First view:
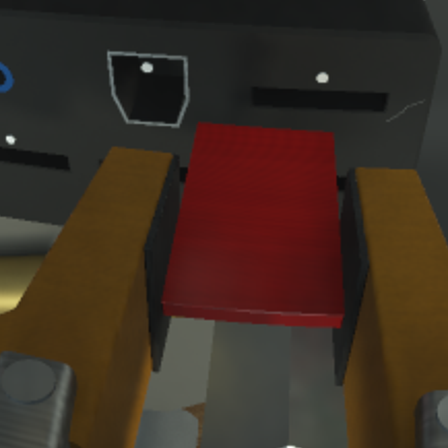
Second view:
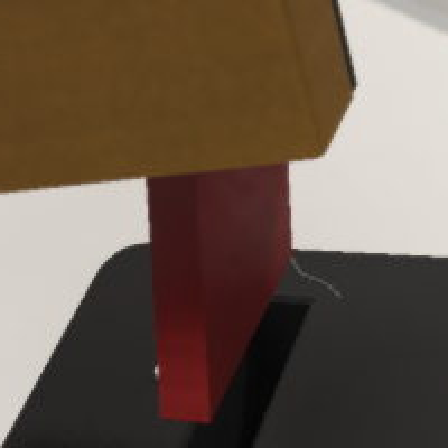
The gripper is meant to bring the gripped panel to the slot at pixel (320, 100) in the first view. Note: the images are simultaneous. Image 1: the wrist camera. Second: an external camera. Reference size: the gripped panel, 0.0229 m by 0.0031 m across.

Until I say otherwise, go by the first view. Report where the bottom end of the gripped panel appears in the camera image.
[265, 133]
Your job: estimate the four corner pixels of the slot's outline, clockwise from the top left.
[253, 88], [387, 93], [384, 112], [252, 106]
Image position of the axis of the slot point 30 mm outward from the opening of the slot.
[325, 225]
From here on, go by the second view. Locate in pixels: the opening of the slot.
[245, 379]
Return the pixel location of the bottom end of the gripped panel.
[230, 335]
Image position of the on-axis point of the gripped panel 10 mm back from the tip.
[222, 192]
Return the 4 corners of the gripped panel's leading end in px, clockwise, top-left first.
[248, 254], [293, 257], [210, 425], [160, 421]
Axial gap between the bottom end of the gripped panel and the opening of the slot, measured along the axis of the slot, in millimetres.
8 mm
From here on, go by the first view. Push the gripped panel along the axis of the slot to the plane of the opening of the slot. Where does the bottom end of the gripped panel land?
[267, 104]
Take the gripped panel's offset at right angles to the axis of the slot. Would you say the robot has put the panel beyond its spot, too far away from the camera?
Yes
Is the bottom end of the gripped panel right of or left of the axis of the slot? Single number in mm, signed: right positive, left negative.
-9
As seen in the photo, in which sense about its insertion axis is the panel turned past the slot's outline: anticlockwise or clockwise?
clockwise
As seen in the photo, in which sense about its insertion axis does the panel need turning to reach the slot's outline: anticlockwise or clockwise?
anticlockwise
